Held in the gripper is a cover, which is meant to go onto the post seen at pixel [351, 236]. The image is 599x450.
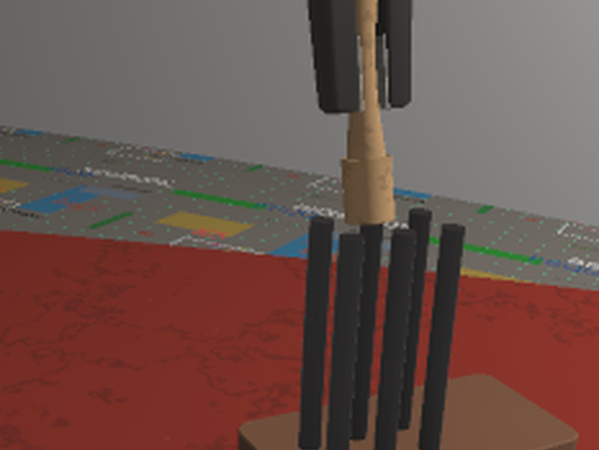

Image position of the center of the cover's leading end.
[369, 221]
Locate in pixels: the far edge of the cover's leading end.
[370, 216]
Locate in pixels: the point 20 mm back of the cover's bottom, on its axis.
[364, 130]
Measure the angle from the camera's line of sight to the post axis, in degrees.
73 deg
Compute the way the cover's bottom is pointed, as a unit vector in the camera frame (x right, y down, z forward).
[0.03, 0.95, 0.31]
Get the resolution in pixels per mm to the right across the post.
4.6
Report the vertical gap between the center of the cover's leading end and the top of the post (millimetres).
3 mm
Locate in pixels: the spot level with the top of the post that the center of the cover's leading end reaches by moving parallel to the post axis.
[368, 233]
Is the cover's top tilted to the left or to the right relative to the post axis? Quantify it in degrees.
left, 8 deg
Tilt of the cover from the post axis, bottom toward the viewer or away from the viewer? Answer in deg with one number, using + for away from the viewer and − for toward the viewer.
-6
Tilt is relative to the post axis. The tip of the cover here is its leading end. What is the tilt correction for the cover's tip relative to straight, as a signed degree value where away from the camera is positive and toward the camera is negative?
+6°
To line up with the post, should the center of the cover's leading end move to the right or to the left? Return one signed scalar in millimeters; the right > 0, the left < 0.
-4
